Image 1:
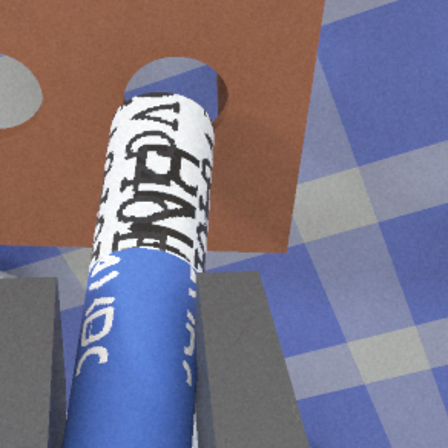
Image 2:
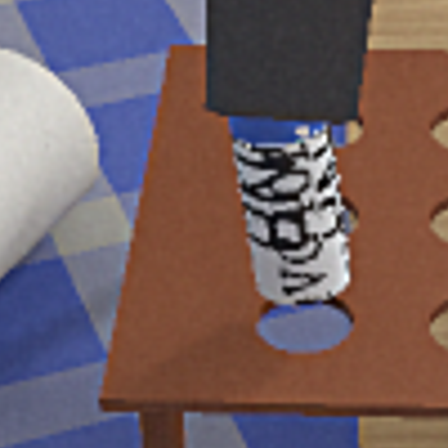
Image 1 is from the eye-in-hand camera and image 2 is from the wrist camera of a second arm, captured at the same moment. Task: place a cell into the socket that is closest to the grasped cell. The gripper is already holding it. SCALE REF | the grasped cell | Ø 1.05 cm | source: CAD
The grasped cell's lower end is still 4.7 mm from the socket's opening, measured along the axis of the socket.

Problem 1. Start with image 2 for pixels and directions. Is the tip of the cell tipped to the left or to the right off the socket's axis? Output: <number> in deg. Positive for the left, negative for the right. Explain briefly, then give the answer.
Tip at (304, 280)
10 mm back along its center line: (292, 204)
If it were straight, that would be at (302, 207)
The difference has a component of 10.0 px to the left
At about 9.3 px/mm, that's 10.0 / 9.3 = 1.1 mm
Its tail end leans asin(1.1 / 10) = 6° that way, so its tip points to the right
Final answer: -6
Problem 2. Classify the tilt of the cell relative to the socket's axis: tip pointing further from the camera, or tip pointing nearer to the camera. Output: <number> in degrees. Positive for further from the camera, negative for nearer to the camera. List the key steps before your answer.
Tip at (304, 280)
10 mm back along its center line: (292, 204)
If it were straight, that would be at (302, 207)
The difference has a component of 3.9 px further from the camera
At about 5.52 px/mm, that's 3.9 / 5.52 = 0.7 mm
Its tail end leans asin(0.7 / 10) = 4° that way, so its tip points nearer to the camera
Final answer: -4
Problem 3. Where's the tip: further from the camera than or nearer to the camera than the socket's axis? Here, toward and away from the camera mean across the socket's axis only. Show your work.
Image 2: tip at (304, 280), socket at (304, 320)
Image 1: tip at (162, 128), socket at (176, 101)
Let g be the gap along the axis, d the offset away from image 2's camera, and s the offset to the right in image 2
s ≈ 0.1 mm
In image 2 it looks 4.4 mm out along the axis: 0.77 g + 0.64 d = 4.4
In image 1 it looks -1.3 mm across the axis (right is positive): -1.0 d - 0.03 s = -1.3
Solving: g = 4.6 mm, d = 1.3 mm
Final answer: Further
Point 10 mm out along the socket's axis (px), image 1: (176, 162)
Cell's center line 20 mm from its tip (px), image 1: (145, 281)
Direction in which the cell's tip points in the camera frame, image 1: [0.10, -0.78, 0.62]
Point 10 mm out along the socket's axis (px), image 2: (302, 250)
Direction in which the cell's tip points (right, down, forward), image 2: [0.09, 0.78, 0.62]
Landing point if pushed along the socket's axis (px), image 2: (304, 313)
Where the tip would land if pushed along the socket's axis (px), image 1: (163, 101)
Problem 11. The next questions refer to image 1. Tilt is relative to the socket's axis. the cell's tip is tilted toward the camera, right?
yes
